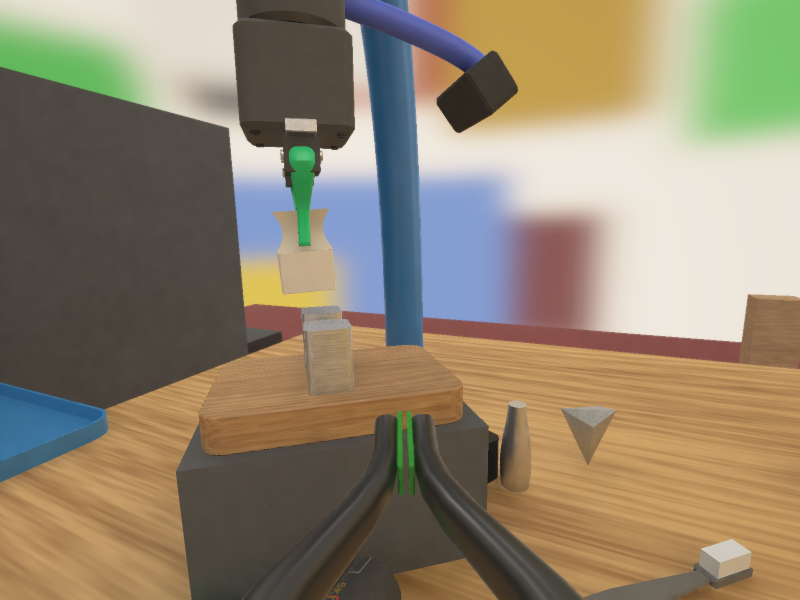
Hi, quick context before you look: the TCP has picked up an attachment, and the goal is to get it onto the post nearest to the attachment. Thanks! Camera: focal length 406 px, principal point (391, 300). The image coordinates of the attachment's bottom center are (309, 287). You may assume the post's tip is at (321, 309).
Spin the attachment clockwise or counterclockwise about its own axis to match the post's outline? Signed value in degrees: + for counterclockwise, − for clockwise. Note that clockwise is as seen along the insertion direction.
2

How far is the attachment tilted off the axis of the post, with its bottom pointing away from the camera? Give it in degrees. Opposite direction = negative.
3

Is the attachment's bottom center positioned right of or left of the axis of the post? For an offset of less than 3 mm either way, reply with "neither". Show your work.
Bottom at (309, 287), post at (321, 309)
Gap along the axis ≈ 13.4 mm
Pushed straight on, it lands at (310, 308)
Its miss has a component of 10.4 px left
Scale that way ≈ 1.65 px/mm
Offset = 10.4 / 1.65 = 6.3 mm
So: left

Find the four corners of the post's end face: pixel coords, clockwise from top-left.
(300, 307), (338, 305), (342, 312), (302, 314)

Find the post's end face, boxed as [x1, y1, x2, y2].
[300, 305, 342, 314]

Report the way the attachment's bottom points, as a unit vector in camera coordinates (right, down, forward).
[0.06, 0.97, 0.23]

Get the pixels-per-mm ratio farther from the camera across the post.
0.3

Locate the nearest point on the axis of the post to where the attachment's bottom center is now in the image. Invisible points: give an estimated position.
(319, 288)

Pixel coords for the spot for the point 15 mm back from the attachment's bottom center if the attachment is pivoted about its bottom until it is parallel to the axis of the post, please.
(308, 262)
